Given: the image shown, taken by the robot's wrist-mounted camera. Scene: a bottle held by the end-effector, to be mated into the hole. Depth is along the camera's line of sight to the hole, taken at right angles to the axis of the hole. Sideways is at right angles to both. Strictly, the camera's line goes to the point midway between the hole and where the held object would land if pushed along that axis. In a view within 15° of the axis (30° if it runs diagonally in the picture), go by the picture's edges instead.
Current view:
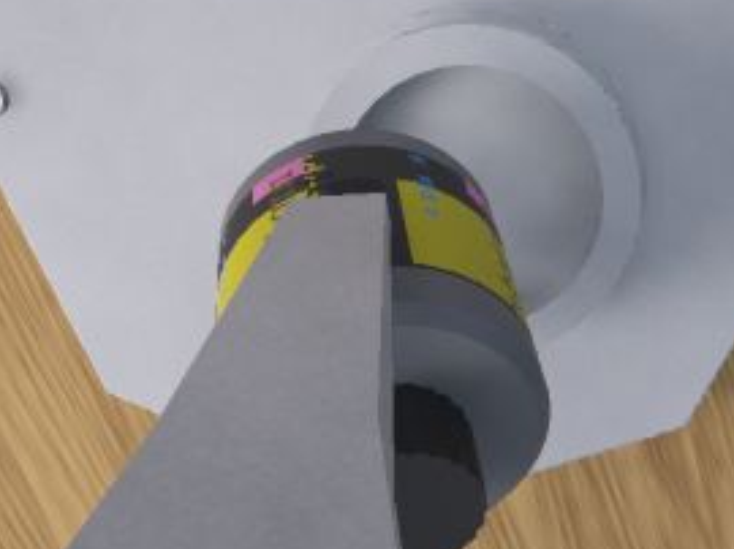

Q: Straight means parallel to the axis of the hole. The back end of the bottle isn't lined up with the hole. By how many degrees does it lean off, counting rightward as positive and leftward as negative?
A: +18.6°
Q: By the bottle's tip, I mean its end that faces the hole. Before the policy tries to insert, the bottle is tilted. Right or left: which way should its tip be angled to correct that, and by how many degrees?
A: Right, 18.6 degrees
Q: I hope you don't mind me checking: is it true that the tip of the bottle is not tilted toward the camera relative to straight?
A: No
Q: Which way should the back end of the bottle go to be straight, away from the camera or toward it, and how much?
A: Toward the camera, 12.9 degrees.
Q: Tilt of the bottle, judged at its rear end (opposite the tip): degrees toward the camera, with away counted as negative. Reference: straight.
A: -12.9°
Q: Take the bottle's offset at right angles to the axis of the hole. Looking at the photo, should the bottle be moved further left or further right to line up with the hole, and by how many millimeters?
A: Further right, 14 mm
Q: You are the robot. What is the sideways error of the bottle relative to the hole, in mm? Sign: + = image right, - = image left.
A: -14 mm
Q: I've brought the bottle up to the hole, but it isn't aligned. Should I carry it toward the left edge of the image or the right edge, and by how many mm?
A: The right edge, 14 mm
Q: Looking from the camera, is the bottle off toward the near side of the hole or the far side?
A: Far side
